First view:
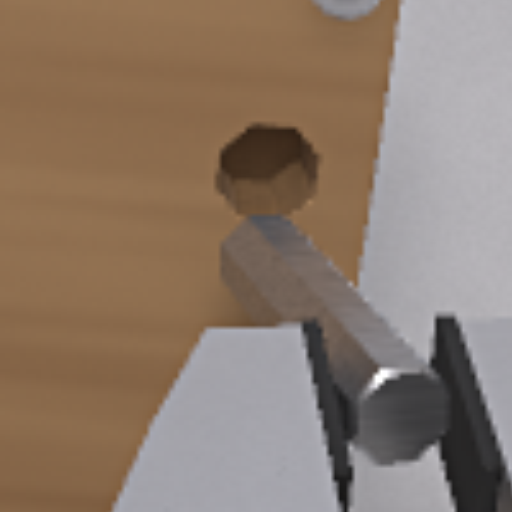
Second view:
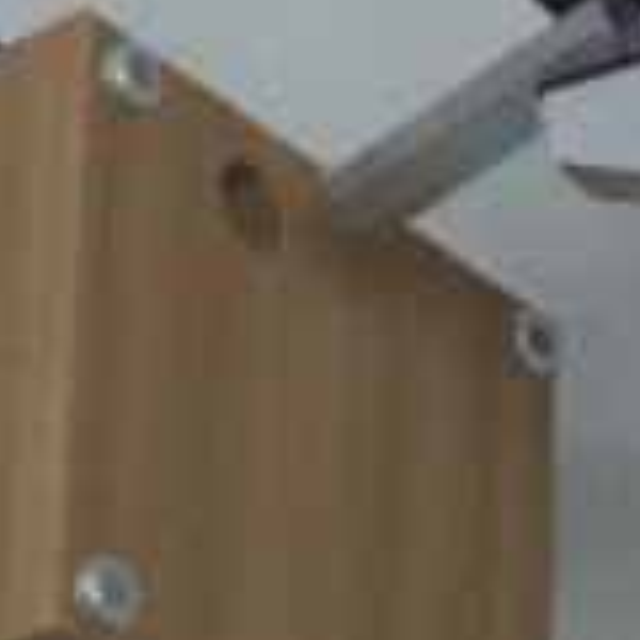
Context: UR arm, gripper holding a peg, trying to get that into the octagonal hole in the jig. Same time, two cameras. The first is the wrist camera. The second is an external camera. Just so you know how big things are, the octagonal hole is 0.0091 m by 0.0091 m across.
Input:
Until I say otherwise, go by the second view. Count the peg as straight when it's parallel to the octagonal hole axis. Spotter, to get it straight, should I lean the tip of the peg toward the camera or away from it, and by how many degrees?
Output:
Away from the camera, 5°
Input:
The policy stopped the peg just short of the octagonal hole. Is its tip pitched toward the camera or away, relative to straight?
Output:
Its tip is pitched toward the camera.
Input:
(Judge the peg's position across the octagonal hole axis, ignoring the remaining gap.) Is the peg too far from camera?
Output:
Yes
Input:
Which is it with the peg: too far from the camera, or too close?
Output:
Too far from the camera, 3.6 mm.
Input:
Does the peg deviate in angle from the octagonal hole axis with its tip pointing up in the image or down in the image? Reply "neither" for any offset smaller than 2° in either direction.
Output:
Down
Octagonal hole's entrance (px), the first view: (268, 174)
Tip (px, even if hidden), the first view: (262, 255)
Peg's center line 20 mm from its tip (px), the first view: (336, 341)
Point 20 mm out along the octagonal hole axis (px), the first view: (296, 256)
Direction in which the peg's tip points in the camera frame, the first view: [-0.22, -0.17, 0.96]
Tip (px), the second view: (346, 212)
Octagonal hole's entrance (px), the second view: (254, 207)
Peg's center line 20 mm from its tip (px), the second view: (506, 105)
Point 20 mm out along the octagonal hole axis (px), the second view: (419, 135)
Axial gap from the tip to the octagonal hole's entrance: 6.9 mm
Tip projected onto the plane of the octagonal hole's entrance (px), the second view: (289, 236)
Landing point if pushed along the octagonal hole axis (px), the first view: (253, 227)
